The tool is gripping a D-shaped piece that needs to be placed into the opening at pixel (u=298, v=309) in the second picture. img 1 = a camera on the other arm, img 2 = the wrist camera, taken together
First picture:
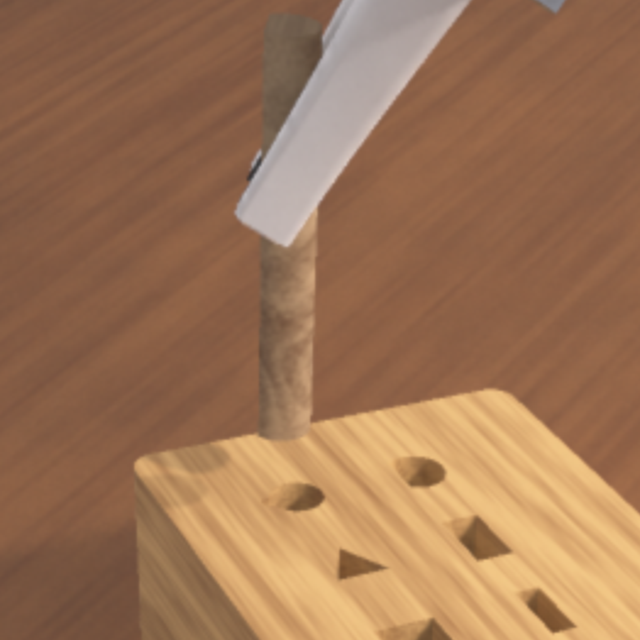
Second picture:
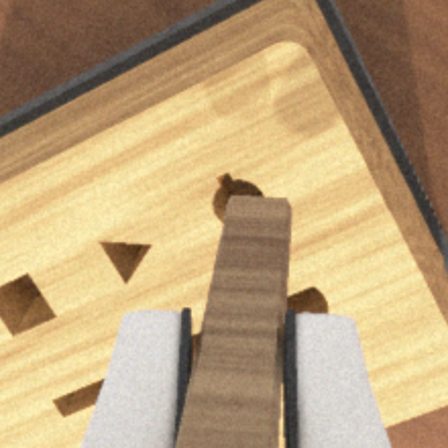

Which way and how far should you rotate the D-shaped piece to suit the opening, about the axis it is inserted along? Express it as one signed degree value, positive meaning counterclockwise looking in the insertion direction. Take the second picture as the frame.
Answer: +29°

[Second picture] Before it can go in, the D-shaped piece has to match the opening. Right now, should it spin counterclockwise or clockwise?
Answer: counterclockwise

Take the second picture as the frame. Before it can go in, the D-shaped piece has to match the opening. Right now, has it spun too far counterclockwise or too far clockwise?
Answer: clockwise

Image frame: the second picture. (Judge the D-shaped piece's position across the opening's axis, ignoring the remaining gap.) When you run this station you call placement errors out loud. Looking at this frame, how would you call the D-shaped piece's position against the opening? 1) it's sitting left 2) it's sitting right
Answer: 1

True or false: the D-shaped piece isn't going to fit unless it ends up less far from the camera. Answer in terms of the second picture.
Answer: False
